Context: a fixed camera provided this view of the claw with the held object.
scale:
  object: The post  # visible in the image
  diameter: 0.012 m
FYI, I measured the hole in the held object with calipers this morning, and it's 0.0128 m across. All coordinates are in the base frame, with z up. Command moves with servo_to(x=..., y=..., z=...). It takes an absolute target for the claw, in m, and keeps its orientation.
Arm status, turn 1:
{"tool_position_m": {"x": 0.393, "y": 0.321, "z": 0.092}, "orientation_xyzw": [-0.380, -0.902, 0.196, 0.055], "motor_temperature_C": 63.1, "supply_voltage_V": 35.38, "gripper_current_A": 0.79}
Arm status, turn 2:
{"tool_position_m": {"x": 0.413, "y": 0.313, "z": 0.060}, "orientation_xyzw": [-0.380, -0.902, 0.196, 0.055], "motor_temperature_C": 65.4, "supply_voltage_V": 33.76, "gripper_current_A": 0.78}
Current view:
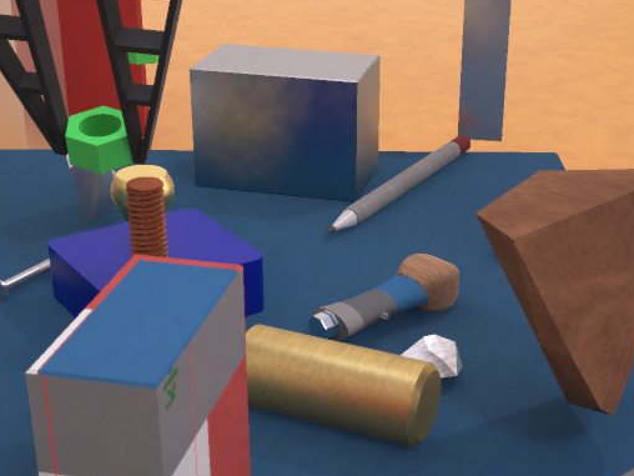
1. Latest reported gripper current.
0.78 A

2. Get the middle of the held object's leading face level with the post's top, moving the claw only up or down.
servo_to(x=0.413, y=0.313, z=0.048)

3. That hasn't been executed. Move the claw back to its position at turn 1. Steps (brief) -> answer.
Now at {"x": 0.413, "y": 0.313, "z": 0.060}
Move by {"x": -0.020, "y": 0.008, "z": 0.032}
x: 0.413 - 0.020 = 0.393
y: 0.313 + 0.008 = 0.321
z: 0.060 + 0.032 = 0.092
So: servo_to(x=0.393, y=0.321, z=0.092)
